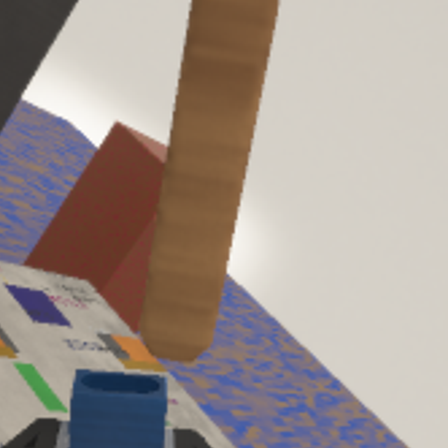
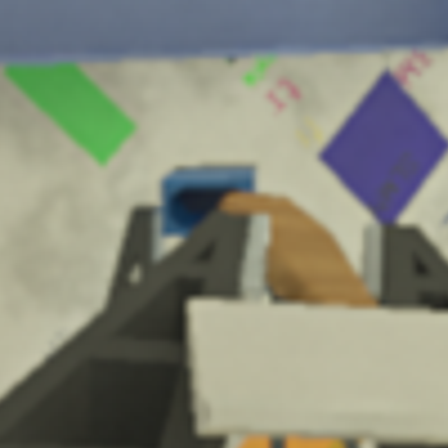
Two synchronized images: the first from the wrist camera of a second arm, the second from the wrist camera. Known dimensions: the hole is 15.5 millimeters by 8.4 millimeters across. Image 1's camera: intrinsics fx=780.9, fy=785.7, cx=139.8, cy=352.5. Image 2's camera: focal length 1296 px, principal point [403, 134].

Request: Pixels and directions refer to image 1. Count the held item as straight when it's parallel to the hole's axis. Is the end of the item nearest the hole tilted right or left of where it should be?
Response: left
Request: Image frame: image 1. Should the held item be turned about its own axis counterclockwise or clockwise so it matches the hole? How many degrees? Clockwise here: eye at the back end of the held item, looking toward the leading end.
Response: counterclockwise, 5°
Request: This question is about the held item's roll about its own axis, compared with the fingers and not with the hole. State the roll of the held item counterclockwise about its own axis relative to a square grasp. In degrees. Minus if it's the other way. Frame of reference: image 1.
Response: -1
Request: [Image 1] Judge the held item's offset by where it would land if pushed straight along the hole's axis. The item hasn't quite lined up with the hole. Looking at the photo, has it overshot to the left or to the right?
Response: It has overshot to the right.
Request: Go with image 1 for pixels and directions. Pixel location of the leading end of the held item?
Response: [171, 356]
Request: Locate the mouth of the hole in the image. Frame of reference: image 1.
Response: [120, 382]
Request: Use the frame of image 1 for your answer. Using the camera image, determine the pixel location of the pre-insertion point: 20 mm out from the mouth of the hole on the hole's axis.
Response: [128, 283]
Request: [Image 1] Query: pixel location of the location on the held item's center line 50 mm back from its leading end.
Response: [220, 82]
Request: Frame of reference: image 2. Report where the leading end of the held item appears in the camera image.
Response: [257, 210]
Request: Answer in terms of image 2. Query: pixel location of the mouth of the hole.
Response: [208, 207]
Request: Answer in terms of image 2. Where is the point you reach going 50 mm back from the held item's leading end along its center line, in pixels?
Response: [281, 238]
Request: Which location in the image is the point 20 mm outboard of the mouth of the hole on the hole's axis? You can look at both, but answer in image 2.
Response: [204, 217]
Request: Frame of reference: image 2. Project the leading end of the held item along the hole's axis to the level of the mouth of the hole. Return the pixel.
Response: [257, 207]
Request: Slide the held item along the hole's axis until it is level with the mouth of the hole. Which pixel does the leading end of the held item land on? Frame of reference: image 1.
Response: [168, 386]
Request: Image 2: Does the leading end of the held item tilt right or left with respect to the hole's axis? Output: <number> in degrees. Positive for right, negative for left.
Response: -4
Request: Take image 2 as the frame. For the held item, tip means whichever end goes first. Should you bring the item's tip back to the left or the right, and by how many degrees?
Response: The right, 4°
